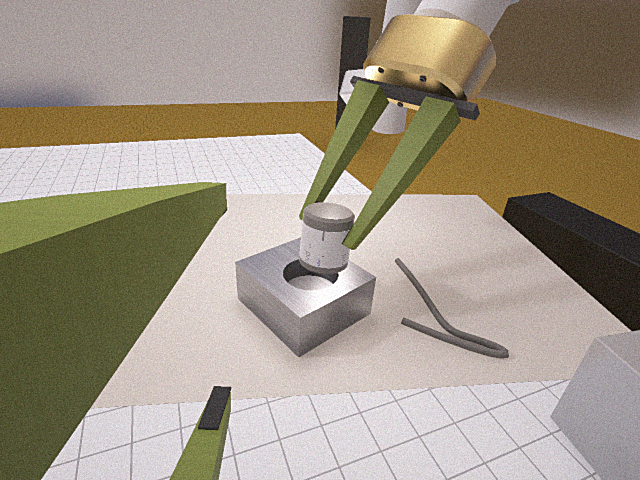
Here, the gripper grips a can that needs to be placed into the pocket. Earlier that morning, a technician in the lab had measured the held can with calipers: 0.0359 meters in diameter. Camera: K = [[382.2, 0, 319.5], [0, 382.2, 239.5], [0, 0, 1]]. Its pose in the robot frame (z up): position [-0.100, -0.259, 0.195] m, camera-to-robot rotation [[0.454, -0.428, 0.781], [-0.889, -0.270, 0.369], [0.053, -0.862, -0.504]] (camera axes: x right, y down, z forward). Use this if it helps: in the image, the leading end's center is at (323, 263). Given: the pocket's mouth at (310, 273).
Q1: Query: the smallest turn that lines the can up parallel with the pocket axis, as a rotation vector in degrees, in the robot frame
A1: [0, -6, 0]
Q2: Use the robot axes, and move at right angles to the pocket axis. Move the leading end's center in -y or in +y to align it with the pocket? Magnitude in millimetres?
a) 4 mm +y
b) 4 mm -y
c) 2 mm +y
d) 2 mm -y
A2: a
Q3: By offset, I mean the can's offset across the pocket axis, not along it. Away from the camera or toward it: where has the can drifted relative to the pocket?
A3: Away from it
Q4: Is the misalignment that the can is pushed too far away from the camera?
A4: Yes
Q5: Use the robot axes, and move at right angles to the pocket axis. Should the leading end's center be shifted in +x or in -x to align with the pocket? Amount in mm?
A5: -x, 11 mm
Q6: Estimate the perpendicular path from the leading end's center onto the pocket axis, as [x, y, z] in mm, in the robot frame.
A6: [-10.5, 4.4, 0.0]
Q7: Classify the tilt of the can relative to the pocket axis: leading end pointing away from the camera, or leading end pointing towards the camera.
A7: Towards
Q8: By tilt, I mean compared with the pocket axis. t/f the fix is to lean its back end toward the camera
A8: true
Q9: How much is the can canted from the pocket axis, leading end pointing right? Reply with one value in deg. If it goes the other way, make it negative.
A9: -3
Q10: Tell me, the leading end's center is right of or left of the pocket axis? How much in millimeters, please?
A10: Right, 9 mm
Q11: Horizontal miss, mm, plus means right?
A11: 9 mm
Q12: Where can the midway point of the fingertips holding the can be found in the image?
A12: (324, 233)
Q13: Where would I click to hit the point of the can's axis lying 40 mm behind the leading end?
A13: (329, 212)
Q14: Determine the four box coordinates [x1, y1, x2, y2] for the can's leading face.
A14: [301, 253, 344, 274]
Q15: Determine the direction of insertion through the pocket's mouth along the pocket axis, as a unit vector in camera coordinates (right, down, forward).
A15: [-0.05, 0.86, 0.50]
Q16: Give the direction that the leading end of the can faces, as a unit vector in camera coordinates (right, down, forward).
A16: [-0.10, 0.90, 0.42]
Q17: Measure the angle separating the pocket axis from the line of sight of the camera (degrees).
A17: 55°
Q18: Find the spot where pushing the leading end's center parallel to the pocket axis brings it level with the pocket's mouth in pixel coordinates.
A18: (322, 268)
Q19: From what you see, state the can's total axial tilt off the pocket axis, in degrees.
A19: 6°
